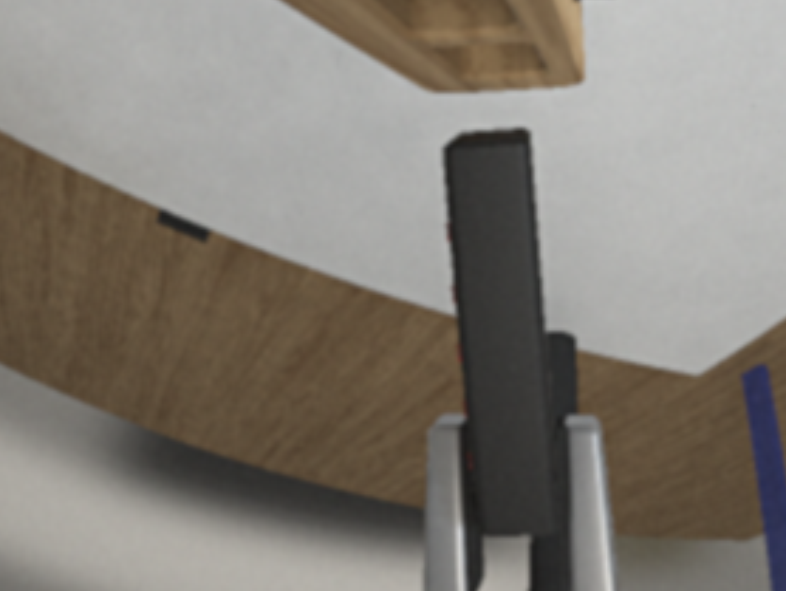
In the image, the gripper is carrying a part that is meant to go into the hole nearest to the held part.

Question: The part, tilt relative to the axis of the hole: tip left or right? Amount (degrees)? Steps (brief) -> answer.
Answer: Tip at (489, 134)
50 mm back along its center line: (509, 374)
If it were straight, that would be at (497, 387)
The difference has a component of 12.3 px right
At about 5.11 px/mm, that's 12.3 / 5.11 = 2.4 mm
Its rear end leans asin(2.4 / 50) = 3° that way, so its tip points left
Answer: left, 3 degrees
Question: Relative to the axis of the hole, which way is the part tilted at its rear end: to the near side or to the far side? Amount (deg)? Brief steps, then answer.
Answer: If it were straight, the part would be seen about 84° from end-on
It's seen about 94° from end-on
Its rear end leans 94 - 84 = 10° to the far side, so its tip points to the near side
Answer: far side, 10 degrees
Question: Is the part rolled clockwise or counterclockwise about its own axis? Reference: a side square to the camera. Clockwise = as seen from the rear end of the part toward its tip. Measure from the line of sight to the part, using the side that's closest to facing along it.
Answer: counterclockwise
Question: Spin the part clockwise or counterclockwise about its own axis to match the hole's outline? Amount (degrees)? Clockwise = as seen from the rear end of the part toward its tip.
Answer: counterclockwise, 6 degrees
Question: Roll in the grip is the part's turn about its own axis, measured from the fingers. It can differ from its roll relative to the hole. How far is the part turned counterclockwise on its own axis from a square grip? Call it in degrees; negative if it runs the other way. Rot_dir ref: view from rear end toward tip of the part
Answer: -6
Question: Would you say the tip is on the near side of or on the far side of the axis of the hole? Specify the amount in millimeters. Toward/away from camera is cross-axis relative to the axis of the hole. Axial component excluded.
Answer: Can't tell exactly from this view: probably between 7.0 mm to the near side and 5.0 mm to the far side. I'd look again from closer, or from another side.
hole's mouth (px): (492, 64)
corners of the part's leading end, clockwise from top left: (446, 142), (462, 131), (525, 127), (523, 137)
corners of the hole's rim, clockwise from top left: (425, 49), (527, 42), (547, 76), (464, 80)
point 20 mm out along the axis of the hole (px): (495, 165)
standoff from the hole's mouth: 13.9 mm
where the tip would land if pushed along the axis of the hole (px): (487, 64)
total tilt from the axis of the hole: 10 degrees
